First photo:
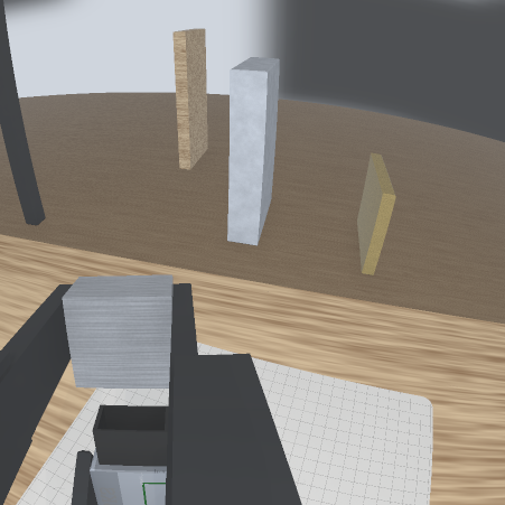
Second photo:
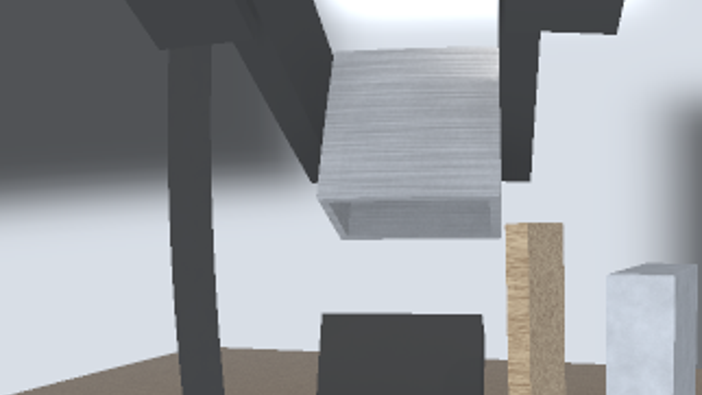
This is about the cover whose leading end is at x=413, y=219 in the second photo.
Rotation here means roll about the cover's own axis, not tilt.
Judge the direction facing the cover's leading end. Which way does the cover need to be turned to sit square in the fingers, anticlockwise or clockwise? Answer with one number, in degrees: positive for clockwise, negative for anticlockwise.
0
